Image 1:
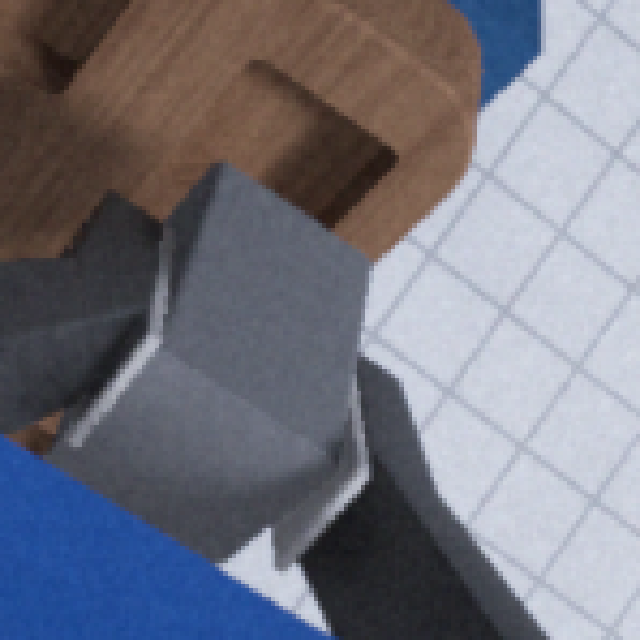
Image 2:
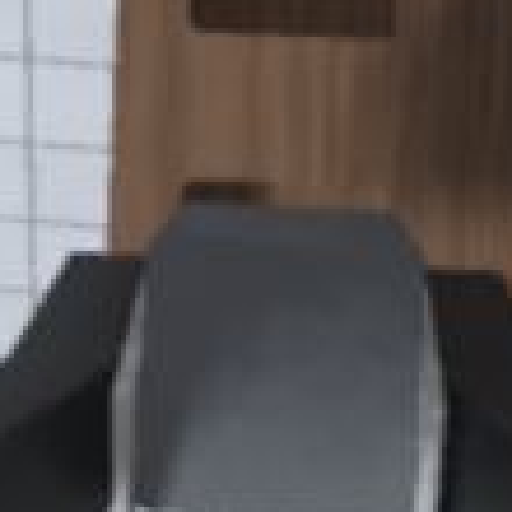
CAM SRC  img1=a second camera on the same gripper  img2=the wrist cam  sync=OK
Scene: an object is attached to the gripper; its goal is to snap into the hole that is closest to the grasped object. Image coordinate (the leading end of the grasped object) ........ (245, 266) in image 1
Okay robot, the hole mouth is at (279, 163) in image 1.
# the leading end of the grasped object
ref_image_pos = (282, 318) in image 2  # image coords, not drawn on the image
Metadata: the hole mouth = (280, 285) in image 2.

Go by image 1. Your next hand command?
It's lined up and straight, so slide it straight in.
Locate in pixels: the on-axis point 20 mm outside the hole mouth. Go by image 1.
(248, 265)
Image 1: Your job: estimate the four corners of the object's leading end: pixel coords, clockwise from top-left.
(219, 155), (378, 263), (269, 366), (119, 270)
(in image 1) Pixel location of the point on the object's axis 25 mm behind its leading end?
(196, 433)
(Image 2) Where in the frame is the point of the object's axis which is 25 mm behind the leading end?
(280, 370)
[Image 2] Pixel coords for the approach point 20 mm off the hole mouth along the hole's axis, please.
(279, 316)
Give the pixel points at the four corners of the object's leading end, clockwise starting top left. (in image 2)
(175, 200), (401, 211), (390, 436), (165, 425)
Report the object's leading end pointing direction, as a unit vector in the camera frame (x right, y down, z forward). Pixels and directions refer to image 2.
[0.01, -0.02, 1.00]
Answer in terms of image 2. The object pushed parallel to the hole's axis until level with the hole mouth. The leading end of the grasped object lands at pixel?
(284, 287)
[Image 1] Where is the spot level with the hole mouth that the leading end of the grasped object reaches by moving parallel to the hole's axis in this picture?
(277, 160)
